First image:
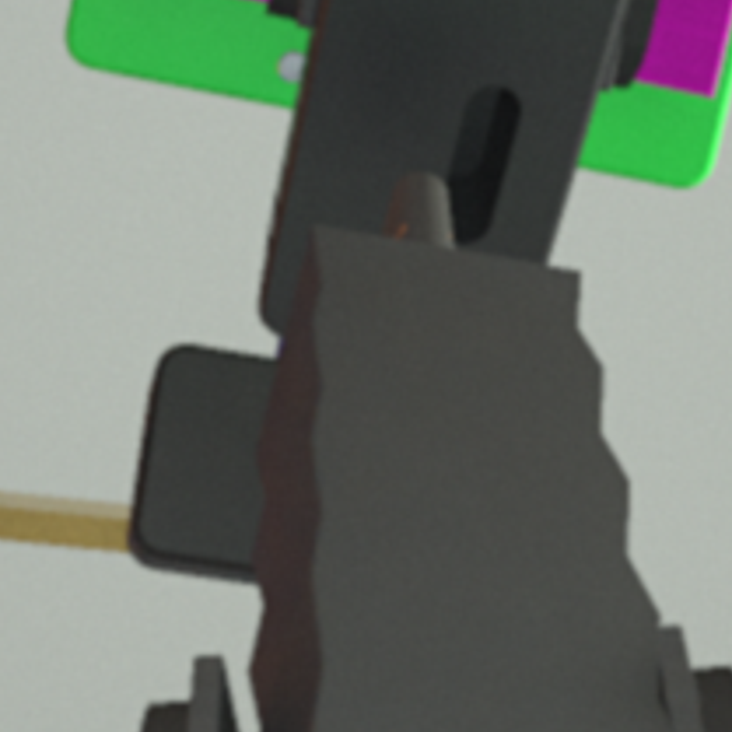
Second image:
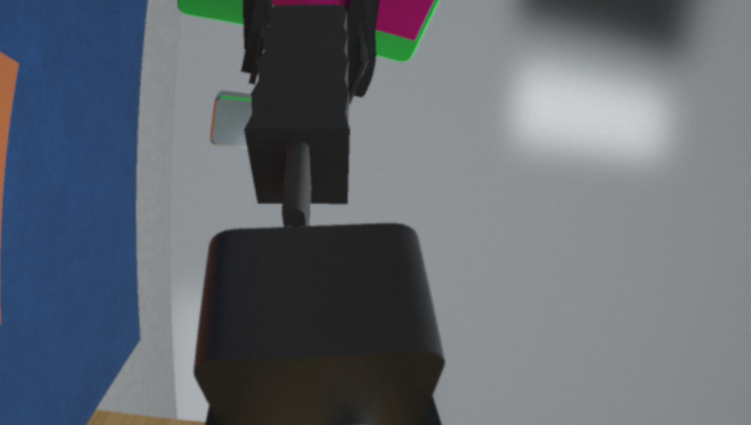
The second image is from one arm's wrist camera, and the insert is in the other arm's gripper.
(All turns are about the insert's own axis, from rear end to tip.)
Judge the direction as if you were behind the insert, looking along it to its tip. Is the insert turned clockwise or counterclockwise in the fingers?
Clockwise

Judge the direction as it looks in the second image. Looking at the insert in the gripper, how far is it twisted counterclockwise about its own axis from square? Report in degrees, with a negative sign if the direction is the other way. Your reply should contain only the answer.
17

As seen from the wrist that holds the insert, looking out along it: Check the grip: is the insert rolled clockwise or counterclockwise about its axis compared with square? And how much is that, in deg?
Clockwise, 17°

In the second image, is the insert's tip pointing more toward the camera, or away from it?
Toward

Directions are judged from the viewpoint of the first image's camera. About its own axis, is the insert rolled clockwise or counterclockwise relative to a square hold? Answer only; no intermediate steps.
Clockwise

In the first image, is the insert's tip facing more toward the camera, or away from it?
Away
